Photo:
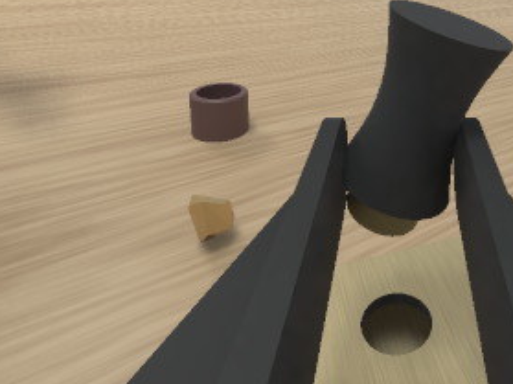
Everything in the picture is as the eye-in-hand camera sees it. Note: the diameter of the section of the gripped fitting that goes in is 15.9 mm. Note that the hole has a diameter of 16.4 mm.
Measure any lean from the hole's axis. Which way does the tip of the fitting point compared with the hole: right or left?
Left
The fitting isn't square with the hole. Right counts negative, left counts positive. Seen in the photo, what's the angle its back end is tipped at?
-19.4°
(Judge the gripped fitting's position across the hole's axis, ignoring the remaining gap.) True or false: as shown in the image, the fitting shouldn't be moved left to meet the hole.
True
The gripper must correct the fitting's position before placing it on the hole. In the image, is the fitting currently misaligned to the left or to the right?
To the left
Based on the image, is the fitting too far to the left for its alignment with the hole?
Yes
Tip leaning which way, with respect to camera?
Away from the camera.
